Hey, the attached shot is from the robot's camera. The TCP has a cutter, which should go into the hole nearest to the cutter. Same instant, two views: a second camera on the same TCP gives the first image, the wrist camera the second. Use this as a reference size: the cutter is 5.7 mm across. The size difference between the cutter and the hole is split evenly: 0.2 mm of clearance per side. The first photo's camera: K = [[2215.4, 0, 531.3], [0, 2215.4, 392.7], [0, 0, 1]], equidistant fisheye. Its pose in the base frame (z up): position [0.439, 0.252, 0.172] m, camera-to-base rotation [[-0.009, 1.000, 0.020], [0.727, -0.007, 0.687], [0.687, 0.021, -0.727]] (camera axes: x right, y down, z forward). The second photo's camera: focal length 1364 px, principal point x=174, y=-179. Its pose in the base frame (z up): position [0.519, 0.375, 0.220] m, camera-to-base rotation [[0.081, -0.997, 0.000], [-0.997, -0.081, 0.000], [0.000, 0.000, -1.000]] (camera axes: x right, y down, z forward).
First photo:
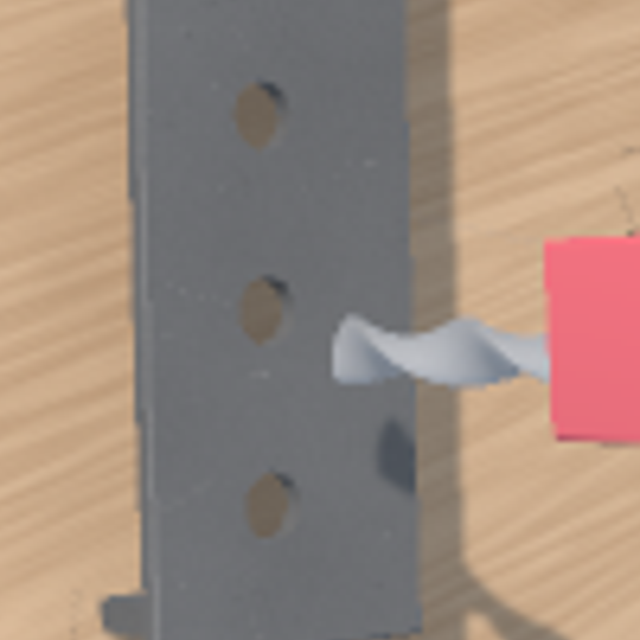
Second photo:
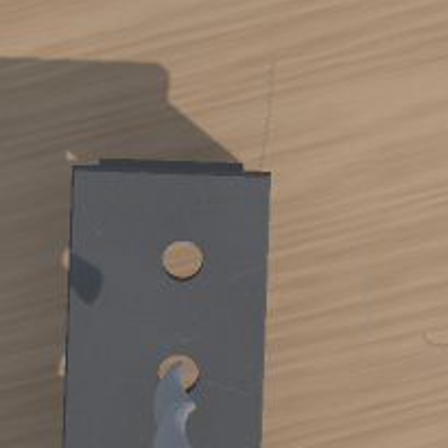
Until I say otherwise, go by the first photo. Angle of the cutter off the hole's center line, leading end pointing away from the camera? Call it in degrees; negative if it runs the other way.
0

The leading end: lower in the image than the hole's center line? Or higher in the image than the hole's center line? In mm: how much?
lower, 3 mm
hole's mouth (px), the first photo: x=267, y=311
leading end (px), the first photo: x=345, y=350
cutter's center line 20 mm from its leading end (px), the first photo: x=505, y=351
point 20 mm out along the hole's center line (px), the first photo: x=414, y=309
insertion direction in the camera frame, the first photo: [-0.69, -0.02, 0.73]
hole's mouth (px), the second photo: x=178, y=375
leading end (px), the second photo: x=174, y=380
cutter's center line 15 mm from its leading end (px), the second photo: x=174, y=426
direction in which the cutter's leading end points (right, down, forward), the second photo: [0.00, 0.00, 1.00]
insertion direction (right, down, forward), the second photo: [0.00, 0.00, 1.00]
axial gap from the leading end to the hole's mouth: 10 mm
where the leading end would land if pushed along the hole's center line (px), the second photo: x=174, y=352
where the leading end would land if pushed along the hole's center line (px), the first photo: x=274, y=349
